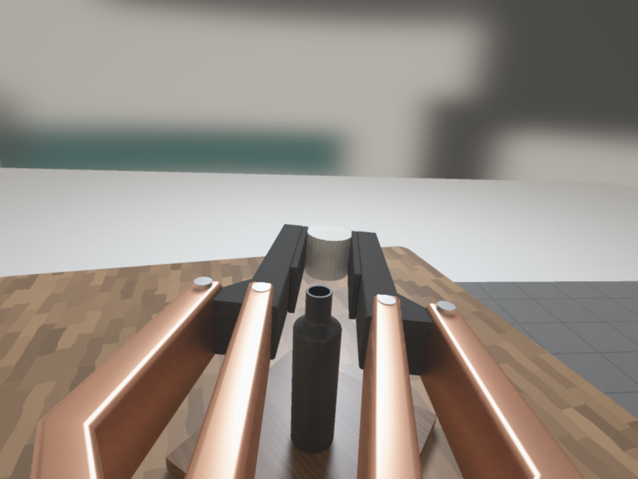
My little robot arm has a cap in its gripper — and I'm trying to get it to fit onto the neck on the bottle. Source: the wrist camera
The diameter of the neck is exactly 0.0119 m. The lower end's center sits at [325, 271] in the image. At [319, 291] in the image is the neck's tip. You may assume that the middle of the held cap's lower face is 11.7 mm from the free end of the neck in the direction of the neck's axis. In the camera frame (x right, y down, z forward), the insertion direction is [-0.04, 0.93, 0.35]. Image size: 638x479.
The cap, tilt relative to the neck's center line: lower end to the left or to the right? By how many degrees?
2° left
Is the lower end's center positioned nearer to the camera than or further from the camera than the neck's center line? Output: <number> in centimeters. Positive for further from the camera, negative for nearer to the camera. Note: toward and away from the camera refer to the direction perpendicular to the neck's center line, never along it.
-0.40
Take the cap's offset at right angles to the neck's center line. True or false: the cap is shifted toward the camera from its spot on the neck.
True
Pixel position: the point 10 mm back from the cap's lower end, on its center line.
[328, 249]
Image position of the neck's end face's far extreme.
[319, 284]
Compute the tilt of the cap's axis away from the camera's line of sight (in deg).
64
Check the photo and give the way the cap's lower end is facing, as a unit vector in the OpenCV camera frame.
[-0.08, 0.93, 0.36]
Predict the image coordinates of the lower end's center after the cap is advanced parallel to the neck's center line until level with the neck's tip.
[324, 295]
